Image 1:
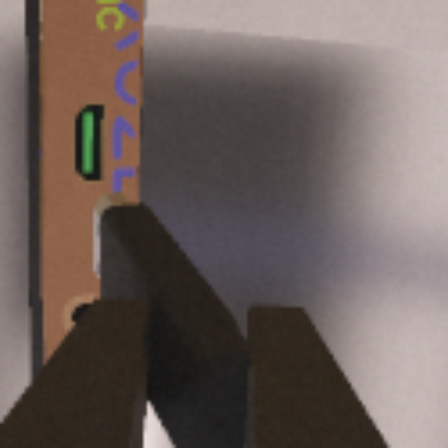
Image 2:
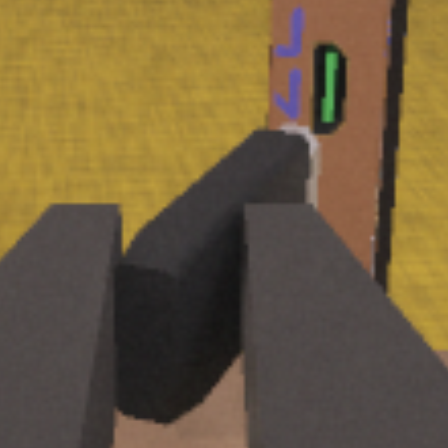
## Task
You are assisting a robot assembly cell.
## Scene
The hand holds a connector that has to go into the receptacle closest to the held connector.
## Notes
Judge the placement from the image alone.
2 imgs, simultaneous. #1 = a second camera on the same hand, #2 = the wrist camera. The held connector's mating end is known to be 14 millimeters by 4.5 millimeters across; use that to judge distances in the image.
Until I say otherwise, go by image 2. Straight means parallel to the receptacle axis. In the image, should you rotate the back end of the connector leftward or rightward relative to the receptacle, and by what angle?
Rightward, 11°

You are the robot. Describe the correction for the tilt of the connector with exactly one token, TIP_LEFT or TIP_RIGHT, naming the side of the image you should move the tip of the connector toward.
TIP_LEFT

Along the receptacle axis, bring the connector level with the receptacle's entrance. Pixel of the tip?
[328, 89]

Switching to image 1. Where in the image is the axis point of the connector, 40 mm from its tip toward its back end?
[198, 374]

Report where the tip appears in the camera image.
[106, 235]

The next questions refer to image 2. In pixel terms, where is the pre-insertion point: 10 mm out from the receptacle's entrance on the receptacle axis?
[323, 108]

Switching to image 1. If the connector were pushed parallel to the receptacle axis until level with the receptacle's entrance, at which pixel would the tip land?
[89, 144]

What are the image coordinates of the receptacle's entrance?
[88, 143]

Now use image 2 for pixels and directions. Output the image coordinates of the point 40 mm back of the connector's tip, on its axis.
[178, 309]

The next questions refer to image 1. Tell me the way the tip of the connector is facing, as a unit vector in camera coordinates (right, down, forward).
[-0.36, -0.41, 0.84]

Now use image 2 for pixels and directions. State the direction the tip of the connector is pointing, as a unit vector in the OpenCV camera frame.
[0.37, -0.34, 0.87]

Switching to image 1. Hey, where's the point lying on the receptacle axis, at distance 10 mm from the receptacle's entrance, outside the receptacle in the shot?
[92, 163]

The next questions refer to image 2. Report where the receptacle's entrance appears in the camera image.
[329, 89]

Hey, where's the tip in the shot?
[301, 178]

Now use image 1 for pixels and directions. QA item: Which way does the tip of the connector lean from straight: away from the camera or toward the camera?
The tip leans 3° toward the camera.

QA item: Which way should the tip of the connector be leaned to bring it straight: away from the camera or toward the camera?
The tip should be leaned 3° away from the camera.
